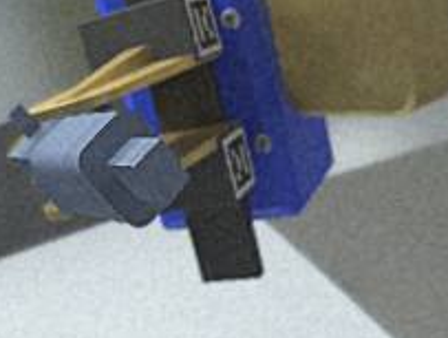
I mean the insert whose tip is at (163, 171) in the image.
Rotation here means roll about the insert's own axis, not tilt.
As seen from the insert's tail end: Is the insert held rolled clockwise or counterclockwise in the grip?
clockwise

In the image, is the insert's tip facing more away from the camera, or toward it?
toward

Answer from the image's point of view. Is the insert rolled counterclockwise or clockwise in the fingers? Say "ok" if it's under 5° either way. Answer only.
counterclockwise

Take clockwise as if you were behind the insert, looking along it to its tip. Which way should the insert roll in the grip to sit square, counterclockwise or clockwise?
counterclockwise
